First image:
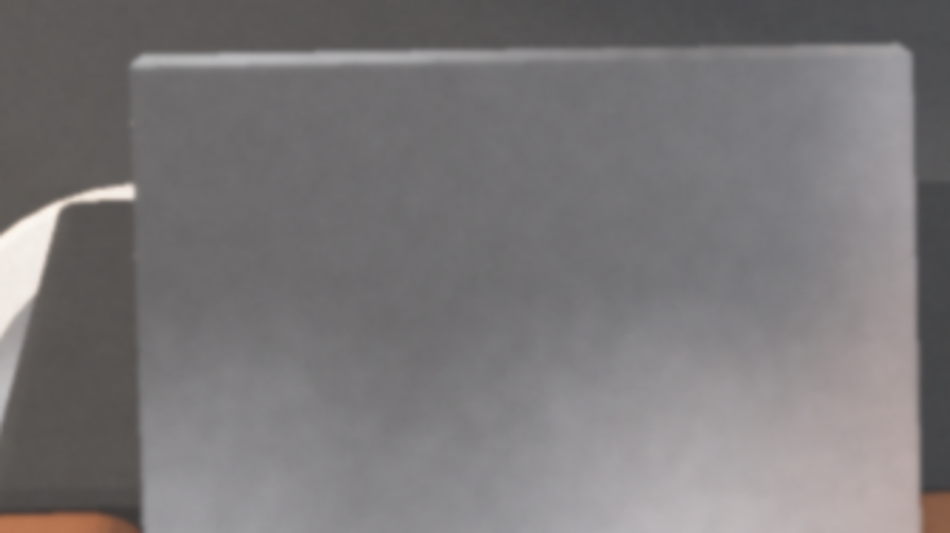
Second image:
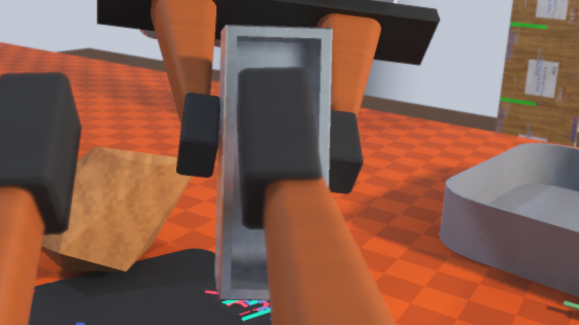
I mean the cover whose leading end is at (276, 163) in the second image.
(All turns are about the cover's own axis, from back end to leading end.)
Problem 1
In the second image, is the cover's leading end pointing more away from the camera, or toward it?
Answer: toward

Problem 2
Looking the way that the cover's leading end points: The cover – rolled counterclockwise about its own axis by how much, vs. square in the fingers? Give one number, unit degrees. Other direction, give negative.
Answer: -6

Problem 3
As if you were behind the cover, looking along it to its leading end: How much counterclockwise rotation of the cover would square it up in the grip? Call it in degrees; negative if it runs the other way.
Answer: +6
